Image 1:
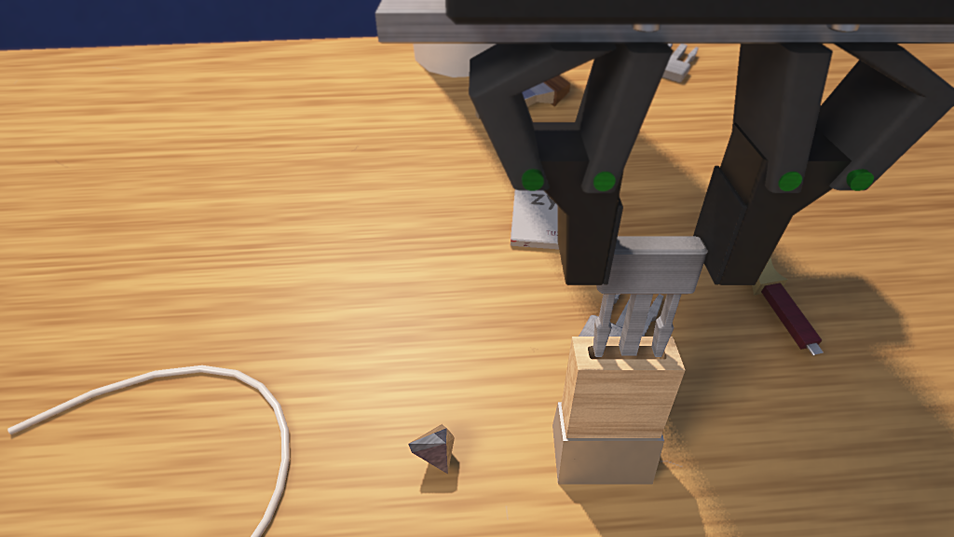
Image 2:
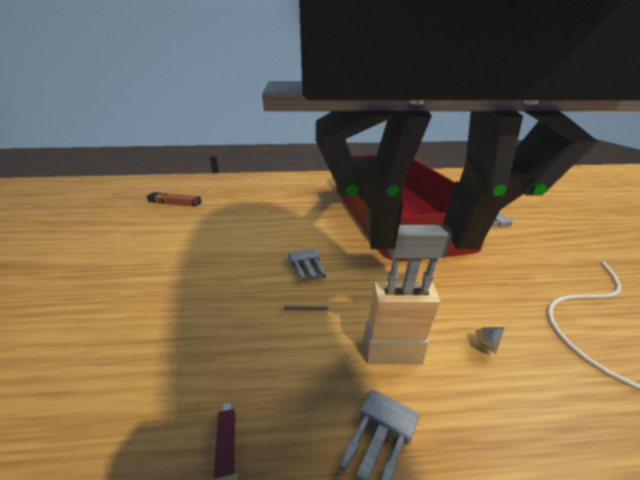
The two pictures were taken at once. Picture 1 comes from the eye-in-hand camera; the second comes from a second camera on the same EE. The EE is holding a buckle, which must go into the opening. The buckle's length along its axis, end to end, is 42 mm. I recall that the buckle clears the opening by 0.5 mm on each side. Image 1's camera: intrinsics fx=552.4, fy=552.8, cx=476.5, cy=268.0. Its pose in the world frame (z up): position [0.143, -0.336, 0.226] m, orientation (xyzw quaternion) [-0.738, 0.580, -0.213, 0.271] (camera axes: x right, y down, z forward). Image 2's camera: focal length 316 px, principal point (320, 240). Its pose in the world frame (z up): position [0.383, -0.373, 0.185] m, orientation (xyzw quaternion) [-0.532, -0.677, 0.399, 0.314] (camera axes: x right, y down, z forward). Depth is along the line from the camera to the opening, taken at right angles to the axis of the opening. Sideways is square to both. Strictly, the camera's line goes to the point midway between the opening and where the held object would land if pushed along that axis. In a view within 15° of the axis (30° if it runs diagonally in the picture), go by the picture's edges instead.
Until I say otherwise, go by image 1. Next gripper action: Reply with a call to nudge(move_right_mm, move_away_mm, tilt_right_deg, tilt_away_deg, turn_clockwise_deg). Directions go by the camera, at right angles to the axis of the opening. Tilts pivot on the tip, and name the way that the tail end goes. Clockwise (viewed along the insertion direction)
nudge(0.0, 0.0, 0, 0, 0)
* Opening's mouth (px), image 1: (626, 352)
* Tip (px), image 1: (627, 351)
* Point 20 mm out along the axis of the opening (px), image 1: (638, 305)
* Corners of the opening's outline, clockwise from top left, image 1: (587, 346), (662, 346), (667, 359), (589, 359)
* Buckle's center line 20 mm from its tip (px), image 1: (639, 303)
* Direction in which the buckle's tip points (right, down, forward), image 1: [0.00, 0.77, 0.63]
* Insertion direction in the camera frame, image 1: [0.00, 0.77, 0.63]
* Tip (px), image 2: (406, 290)
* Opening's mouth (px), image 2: (406, 291)
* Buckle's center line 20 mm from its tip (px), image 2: (413, 263)
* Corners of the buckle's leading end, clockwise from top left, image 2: (386, 287), (424, 287), (427, 294), (388, 294)
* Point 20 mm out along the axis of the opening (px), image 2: (413, 264)
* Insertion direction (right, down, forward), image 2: [0.00, 0.77, 0.63]
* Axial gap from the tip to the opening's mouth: 0.6 mm
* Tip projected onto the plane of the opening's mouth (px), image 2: (406, 291)
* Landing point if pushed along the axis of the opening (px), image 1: (626, 352)
